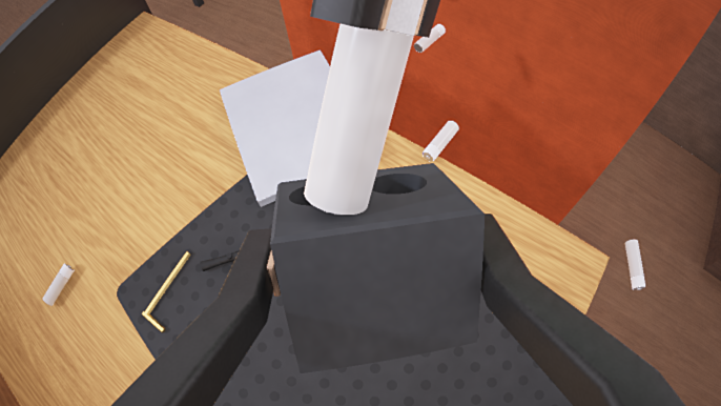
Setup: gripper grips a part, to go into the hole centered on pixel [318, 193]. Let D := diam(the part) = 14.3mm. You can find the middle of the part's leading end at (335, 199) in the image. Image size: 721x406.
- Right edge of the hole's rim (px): (348, 189)
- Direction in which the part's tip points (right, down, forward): [-0.24, 0.86, 0.45]
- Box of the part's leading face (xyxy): [304, 184, 367, 216]
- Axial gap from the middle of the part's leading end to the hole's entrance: 2.2 mm
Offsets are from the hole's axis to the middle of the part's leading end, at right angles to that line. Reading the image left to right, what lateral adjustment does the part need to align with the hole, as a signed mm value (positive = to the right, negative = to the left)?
-3.9 mm
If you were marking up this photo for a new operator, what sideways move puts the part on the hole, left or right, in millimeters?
Left, 3.9 mm
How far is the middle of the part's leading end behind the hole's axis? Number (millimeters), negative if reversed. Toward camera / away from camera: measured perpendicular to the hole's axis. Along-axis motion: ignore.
-11.0
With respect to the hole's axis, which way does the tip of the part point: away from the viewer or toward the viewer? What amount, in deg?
Away, 6.6°
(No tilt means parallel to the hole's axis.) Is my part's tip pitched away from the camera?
Yes.
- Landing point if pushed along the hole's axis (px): (337, 208)
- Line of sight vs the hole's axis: 69.3°
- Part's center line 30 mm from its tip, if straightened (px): (321, 62)
